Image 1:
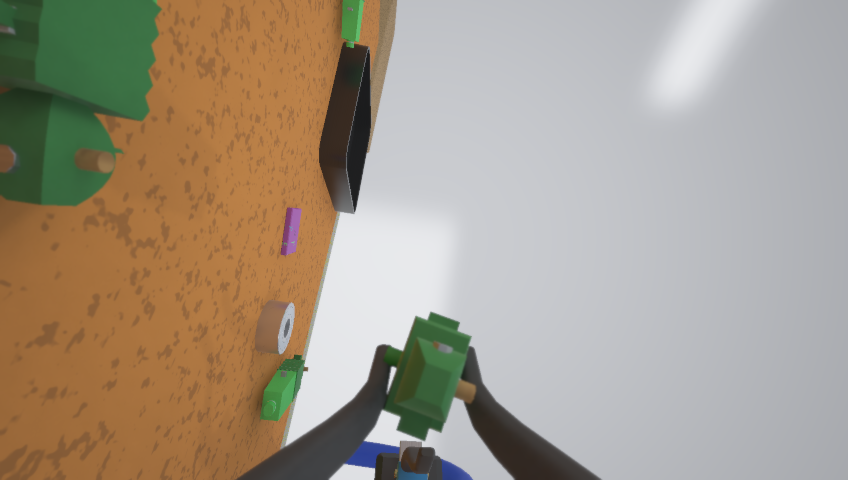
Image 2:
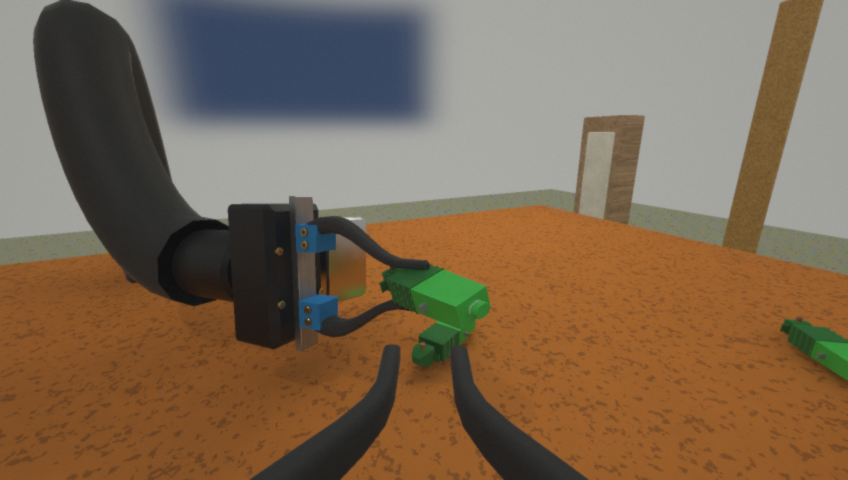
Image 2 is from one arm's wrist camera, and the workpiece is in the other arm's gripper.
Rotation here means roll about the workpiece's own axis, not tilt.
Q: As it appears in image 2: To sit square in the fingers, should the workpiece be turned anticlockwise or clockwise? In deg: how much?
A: 19 degrees clockwise
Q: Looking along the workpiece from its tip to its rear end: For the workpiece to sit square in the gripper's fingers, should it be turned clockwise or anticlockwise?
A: clockwise
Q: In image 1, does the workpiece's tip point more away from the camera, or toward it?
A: away
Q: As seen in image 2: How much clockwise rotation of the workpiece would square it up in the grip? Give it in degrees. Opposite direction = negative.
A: 19
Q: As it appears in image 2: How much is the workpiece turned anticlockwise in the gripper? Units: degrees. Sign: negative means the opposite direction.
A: 19
